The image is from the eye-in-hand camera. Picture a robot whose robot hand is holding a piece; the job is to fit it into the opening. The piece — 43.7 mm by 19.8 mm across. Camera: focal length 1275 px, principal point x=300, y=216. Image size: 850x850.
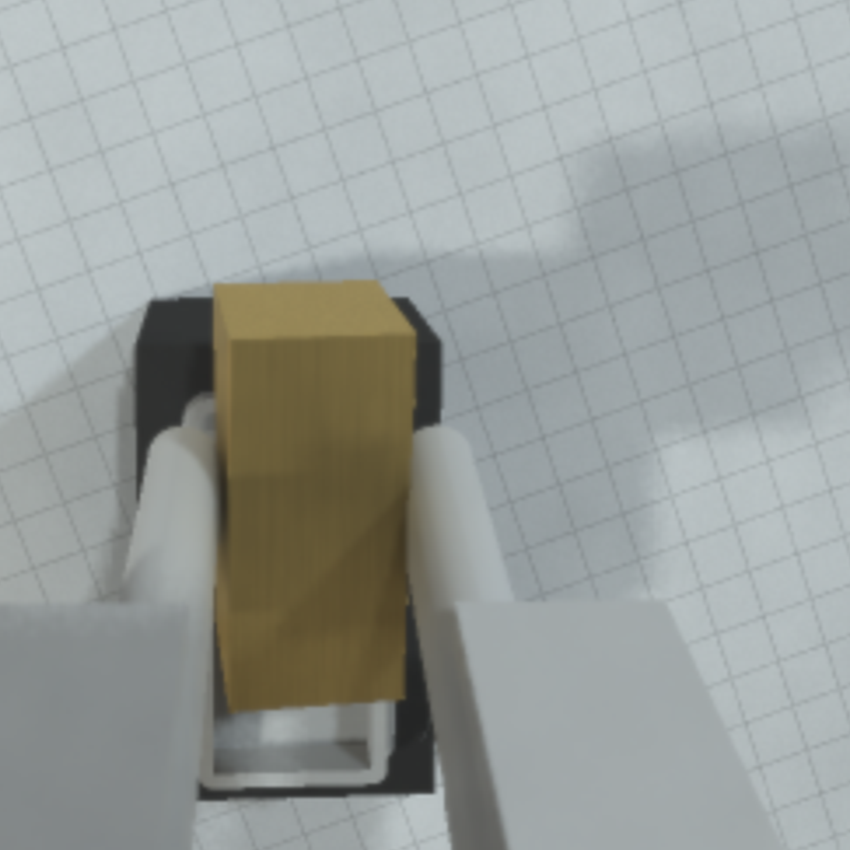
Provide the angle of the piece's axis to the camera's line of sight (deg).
25 degrees
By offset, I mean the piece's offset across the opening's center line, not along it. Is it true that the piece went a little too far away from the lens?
No
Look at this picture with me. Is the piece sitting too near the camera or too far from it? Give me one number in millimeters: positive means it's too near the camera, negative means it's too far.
+23 mm
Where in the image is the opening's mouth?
x=293, y=610
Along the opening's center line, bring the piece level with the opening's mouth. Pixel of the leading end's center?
x=291, y=438
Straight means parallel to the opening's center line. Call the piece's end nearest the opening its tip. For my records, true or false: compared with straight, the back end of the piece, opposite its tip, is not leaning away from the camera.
False
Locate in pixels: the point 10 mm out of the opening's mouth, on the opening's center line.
x=297, y=645
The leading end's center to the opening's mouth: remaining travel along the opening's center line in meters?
0.005 m
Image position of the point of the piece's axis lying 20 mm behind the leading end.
x=319, y=524
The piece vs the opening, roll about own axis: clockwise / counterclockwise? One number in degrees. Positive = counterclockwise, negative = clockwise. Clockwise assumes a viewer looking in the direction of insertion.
0
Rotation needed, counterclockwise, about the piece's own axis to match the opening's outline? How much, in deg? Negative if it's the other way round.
0
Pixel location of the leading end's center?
x=293, y=451
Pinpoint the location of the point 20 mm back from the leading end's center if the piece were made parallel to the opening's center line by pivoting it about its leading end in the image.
x=303, y=506
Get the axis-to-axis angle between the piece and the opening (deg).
8 degrees
